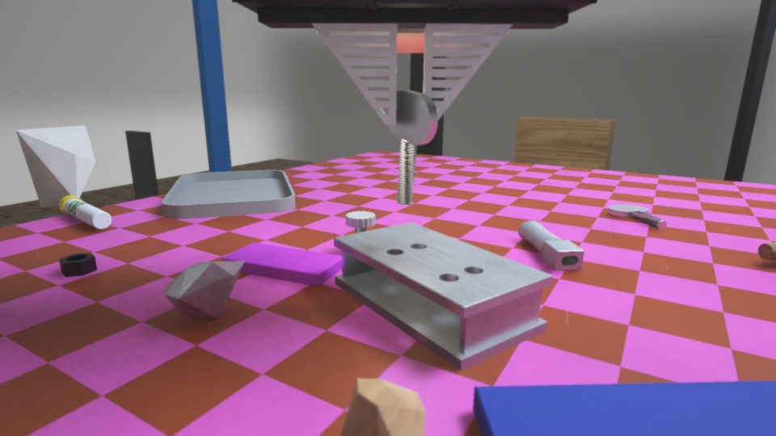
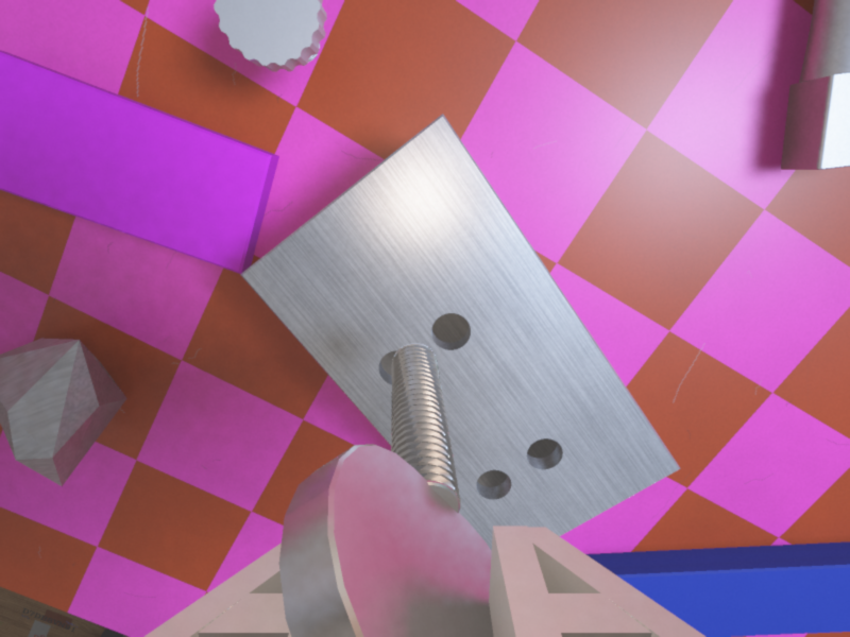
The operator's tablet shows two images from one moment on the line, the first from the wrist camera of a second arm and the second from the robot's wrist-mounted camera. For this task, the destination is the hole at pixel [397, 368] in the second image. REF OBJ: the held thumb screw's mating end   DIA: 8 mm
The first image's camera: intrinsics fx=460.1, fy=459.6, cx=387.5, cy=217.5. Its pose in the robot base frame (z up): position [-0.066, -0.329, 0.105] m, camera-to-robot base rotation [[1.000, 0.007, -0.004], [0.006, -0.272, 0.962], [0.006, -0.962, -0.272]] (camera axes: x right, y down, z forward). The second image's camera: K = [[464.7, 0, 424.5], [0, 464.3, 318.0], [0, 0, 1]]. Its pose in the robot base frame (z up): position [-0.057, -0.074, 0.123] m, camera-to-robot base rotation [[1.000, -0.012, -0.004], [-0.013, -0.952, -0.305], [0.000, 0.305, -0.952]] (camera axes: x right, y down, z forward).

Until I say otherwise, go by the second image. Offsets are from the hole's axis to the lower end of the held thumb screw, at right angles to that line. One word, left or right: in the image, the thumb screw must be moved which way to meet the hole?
left
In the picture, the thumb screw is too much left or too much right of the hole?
Too much right
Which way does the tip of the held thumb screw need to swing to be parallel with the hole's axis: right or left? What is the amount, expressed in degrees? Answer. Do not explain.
4.1° right
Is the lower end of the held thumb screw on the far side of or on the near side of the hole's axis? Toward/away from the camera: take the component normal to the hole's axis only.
Near side
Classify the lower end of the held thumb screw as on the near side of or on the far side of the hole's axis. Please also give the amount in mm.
11.3 mm to the near side
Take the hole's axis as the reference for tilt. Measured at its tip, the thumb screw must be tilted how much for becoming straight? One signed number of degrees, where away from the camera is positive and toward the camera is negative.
+7.0°
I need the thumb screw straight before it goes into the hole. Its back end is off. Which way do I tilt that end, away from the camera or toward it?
Toward the camera.
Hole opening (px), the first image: [395, 251]
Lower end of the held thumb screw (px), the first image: [404, 203]
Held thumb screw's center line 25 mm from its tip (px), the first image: [408, 154]
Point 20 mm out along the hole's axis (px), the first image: [395, 212]
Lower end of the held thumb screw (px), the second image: [414, 362]
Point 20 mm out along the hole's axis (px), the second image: [391, 412]
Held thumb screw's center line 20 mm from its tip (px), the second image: [420, 438]
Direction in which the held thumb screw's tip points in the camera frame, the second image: [-0.06, -0.42, 0.90]
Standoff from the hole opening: 22.1 mm
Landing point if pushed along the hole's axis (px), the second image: [416, 322]
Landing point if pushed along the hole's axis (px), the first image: [403, 244]
